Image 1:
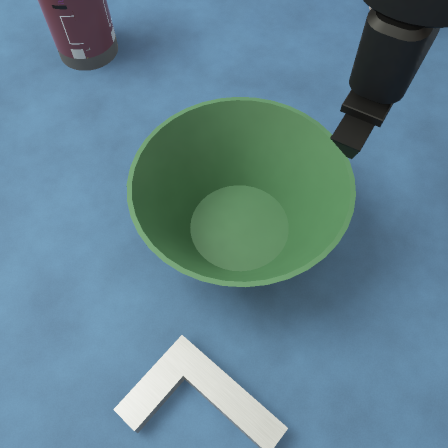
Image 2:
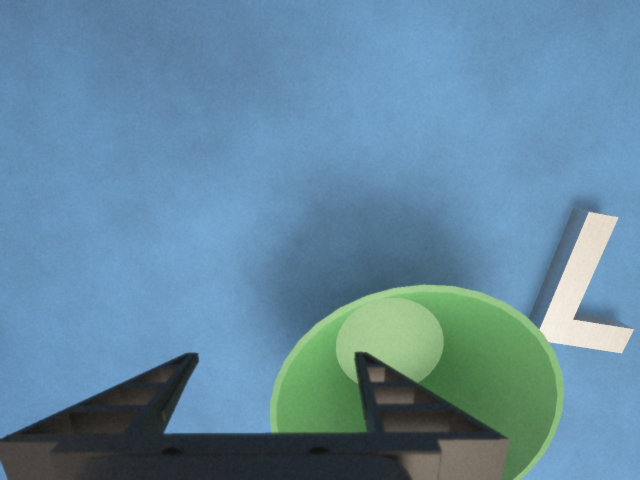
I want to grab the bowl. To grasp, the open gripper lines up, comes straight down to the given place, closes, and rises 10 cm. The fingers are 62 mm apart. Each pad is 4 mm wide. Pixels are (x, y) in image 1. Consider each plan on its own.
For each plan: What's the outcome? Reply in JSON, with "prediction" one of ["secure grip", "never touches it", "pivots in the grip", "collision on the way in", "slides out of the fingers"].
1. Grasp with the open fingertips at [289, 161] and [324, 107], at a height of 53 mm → {"prediction": "pivots in the grip"}
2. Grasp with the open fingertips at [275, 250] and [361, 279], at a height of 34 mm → {"prediction": "pivots in the grip"}
